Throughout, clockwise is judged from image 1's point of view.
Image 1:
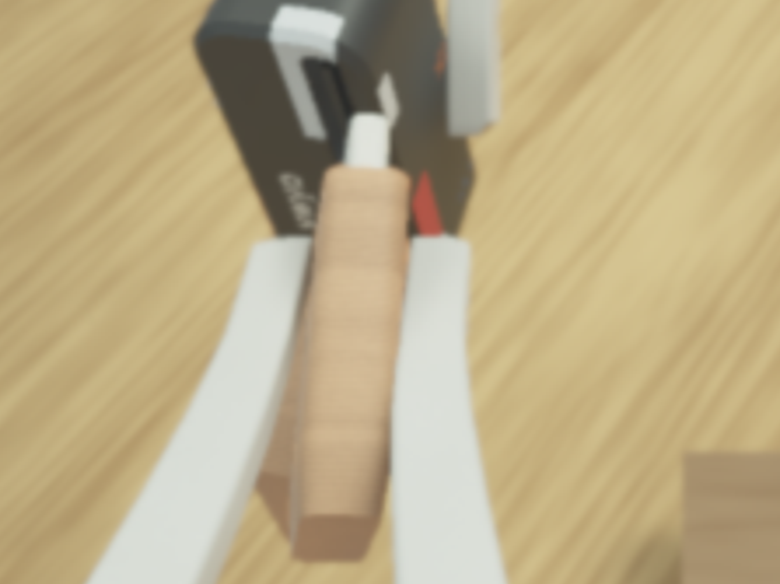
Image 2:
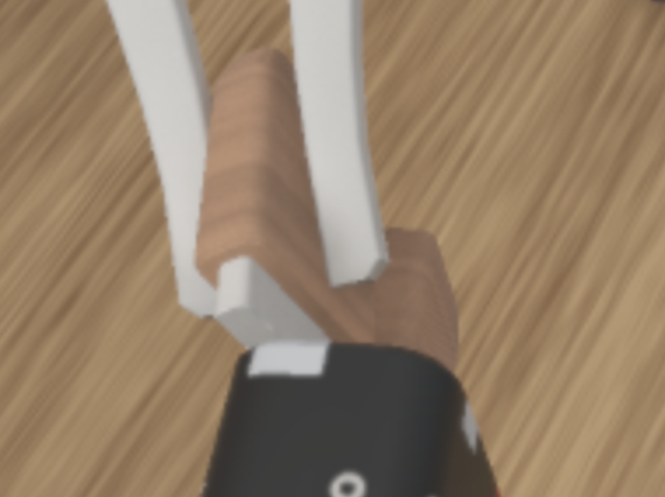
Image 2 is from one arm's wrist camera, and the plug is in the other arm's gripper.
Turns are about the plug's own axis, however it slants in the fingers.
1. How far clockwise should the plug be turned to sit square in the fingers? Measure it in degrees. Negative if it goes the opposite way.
-11
